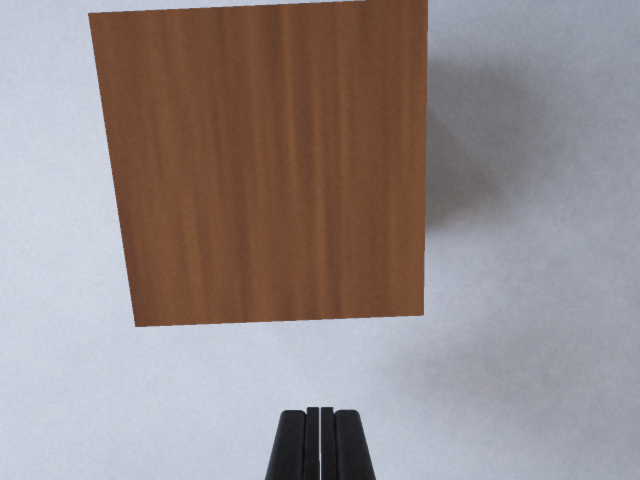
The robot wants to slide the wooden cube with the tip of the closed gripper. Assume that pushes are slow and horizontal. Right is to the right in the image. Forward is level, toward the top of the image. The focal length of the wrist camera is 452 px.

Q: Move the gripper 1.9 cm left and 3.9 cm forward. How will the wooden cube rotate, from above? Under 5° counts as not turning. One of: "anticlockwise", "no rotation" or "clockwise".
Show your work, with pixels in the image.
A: The push goes from [320, 446] to [210, 252].
In the image, it goes mostly up.
The center of mass is at [281, 164]. Projected to the push's height, it's at [278, 167].
The push's line passes left of the center of mass.
Pushing up, left of the center of mass, turns it clockwise.
Answer: clockwise

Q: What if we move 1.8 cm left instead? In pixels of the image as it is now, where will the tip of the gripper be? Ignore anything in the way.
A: [227, 446]

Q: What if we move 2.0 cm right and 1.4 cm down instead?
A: [407, 403]
